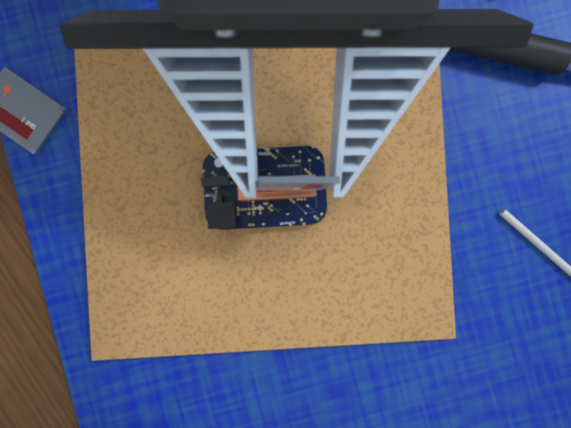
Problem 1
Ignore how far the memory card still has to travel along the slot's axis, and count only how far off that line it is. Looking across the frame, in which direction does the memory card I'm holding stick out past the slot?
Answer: To the right.
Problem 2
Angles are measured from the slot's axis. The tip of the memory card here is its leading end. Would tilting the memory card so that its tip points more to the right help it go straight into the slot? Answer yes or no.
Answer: yes
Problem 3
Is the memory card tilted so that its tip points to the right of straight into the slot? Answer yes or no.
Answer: no
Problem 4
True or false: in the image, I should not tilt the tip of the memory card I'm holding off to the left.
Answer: True
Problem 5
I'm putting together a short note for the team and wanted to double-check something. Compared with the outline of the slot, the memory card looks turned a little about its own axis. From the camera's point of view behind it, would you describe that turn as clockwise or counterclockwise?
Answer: Clockwise
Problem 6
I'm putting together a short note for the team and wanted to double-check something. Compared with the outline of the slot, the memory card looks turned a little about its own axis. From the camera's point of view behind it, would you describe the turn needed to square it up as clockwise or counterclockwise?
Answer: Counterclockwise
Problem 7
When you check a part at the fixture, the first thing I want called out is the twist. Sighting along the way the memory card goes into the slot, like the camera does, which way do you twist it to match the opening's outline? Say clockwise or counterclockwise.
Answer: counterclockwise
